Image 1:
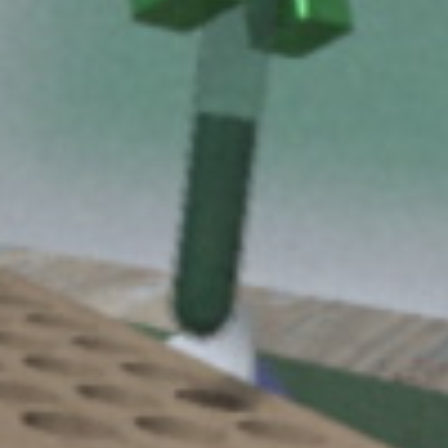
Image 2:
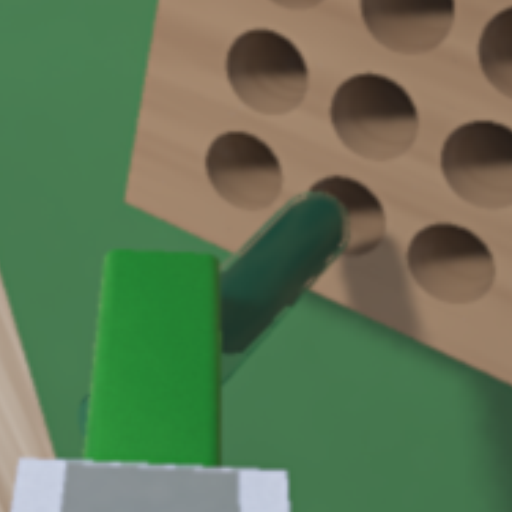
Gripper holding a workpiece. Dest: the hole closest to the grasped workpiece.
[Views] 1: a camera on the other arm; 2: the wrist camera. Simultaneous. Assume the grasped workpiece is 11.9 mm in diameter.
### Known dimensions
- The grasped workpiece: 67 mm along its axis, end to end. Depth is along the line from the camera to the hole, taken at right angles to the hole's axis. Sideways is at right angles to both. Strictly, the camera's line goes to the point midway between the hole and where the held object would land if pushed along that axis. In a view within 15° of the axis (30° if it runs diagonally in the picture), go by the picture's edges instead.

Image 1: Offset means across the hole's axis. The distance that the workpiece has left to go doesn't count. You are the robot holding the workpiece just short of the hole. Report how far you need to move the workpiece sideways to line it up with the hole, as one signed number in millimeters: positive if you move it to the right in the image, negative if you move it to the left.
+5.0 mm
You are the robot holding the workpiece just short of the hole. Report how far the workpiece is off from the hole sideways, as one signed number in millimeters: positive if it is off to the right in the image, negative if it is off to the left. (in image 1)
-5.0 mm
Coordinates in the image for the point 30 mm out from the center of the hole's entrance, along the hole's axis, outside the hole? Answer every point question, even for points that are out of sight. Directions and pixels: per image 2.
[263, 303]
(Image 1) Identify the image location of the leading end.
[198, 341]
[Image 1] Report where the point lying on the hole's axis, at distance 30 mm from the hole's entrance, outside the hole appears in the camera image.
[249, 228]
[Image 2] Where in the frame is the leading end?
[327, 214]
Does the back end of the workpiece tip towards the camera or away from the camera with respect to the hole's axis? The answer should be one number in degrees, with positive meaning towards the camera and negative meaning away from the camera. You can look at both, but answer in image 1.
0.8
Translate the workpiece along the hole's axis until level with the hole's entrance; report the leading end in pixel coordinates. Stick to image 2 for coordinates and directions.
[353, 187]
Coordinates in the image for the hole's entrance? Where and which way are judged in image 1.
[217, 400]
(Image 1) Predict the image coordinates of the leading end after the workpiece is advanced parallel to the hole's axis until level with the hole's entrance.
[187, 399]
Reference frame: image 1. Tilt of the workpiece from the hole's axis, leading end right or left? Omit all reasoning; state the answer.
Right
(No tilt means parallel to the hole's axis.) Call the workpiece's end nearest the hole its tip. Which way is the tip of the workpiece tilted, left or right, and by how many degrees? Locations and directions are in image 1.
Right, 3.1 degrees
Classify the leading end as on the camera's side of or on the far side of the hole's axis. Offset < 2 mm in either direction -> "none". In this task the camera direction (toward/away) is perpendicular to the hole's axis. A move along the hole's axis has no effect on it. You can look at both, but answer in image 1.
Camera's side
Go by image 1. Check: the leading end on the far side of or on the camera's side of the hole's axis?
Camera's side
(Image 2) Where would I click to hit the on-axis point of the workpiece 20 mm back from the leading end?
[275, 268]
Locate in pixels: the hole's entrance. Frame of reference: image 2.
[344, 216]
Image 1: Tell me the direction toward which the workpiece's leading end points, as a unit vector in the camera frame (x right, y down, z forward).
[-0.14, 0.97, 0.18]
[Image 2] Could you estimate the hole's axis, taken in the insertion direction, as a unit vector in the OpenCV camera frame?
[0.52, -0.51, 0.68]
